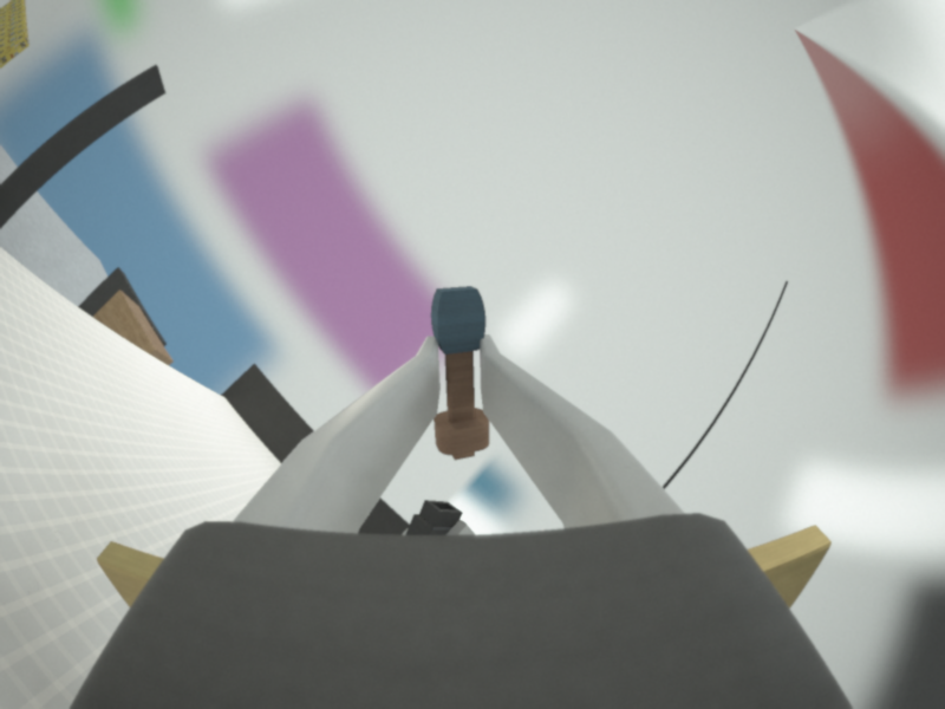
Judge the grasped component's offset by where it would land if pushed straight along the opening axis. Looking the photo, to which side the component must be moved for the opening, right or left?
Right
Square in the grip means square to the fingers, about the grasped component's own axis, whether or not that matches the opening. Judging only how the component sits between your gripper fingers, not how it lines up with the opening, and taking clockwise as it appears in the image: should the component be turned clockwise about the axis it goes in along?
Yes
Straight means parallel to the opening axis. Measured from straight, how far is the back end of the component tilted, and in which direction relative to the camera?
26°, toward the camera
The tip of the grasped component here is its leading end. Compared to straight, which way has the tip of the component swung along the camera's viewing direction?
Away from the camera
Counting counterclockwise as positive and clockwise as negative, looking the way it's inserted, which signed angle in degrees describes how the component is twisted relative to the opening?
-24°
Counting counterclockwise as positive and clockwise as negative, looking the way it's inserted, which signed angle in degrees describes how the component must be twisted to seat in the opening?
24°
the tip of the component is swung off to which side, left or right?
right
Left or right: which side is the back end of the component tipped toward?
Left
